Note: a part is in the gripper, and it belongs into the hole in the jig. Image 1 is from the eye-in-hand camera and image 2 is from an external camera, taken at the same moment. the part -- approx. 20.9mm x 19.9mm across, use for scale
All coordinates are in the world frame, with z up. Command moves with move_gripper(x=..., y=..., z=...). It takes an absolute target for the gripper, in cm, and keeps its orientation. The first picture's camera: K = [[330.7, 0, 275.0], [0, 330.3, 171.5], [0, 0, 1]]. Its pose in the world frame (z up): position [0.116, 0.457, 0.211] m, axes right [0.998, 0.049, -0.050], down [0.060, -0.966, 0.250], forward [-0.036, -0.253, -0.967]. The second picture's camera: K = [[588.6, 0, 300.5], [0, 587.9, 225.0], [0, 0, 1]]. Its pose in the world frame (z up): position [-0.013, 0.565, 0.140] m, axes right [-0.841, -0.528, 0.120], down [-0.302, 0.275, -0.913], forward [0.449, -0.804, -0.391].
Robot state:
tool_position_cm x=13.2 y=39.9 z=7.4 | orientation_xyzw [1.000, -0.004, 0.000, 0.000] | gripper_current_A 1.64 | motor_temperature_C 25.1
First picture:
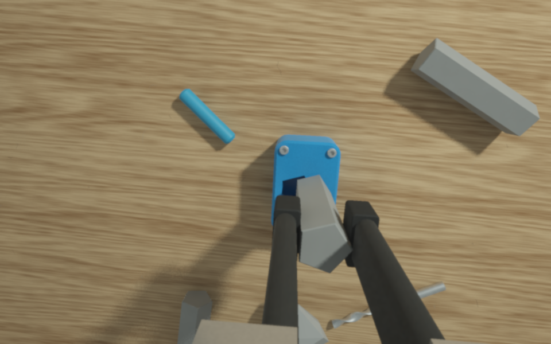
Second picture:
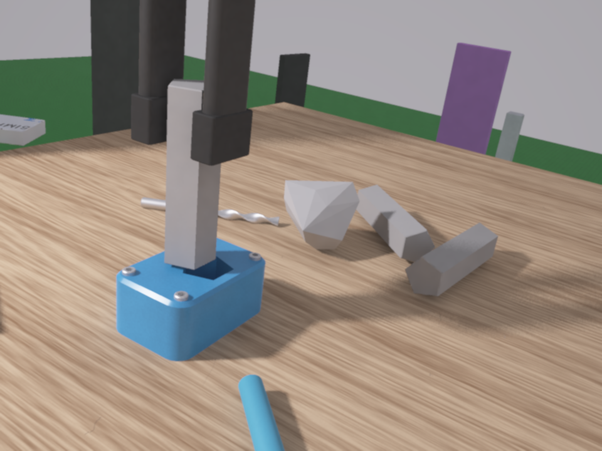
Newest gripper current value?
1.64 A
